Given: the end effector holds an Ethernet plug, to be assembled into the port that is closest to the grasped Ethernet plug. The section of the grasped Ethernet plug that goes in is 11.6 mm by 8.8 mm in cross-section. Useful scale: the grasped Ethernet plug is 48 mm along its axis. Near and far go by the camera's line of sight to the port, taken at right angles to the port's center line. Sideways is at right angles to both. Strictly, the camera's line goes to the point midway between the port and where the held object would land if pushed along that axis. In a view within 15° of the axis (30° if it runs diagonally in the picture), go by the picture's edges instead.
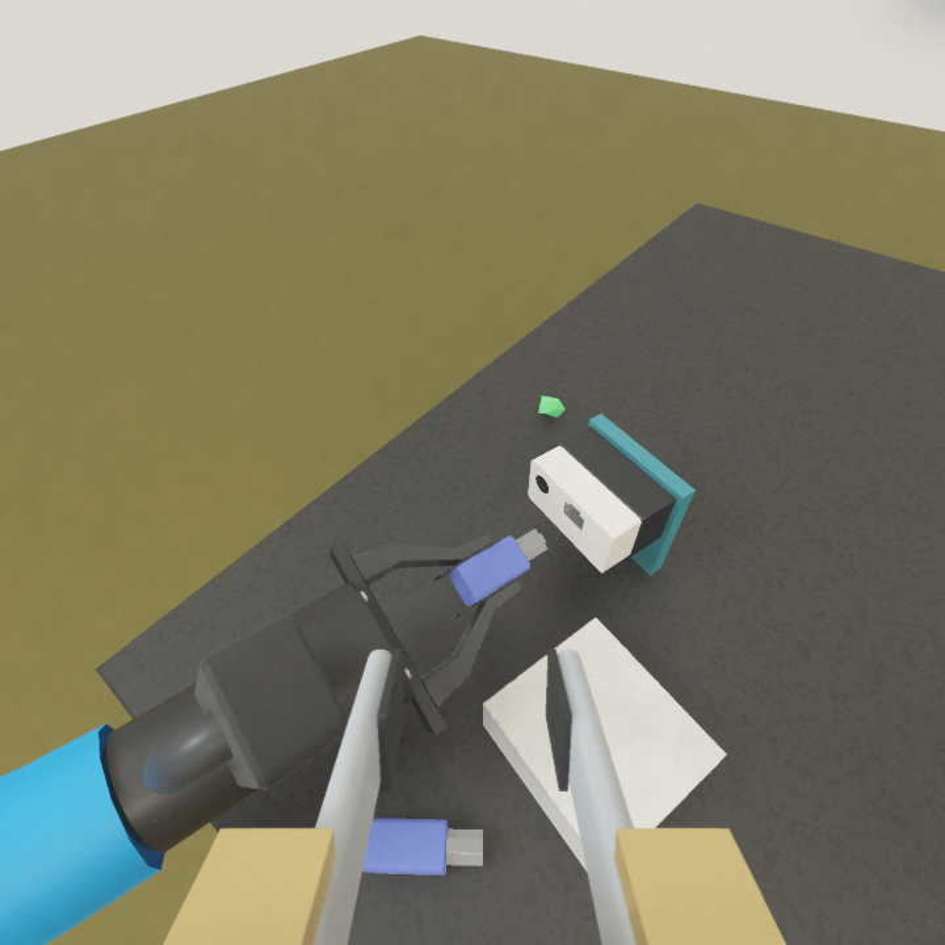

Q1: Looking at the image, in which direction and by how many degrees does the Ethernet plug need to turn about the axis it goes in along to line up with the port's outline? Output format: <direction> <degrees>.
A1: counterclockwise 25

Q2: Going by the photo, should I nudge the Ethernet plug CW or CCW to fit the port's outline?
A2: Nudge it 25° CCW.

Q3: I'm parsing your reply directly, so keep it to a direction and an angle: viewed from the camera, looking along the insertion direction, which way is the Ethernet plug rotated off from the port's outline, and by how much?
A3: clockwise 25°

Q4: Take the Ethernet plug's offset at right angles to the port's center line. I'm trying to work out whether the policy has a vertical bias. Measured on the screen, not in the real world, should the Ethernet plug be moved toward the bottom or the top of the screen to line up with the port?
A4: Top

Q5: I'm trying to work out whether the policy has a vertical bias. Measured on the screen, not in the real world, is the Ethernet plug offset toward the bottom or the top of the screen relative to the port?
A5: Bottom

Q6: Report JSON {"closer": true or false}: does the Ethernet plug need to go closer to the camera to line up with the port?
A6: {"closer": true}

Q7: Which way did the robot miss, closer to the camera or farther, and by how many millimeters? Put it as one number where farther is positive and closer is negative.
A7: +5.5 mm

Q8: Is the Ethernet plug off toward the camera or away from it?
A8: away

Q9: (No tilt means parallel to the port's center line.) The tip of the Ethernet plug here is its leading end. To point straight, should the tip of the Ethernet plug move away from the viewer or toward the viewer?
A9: toward

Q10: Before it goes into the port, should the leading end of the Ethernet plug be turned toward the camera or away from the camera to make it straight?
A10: toward
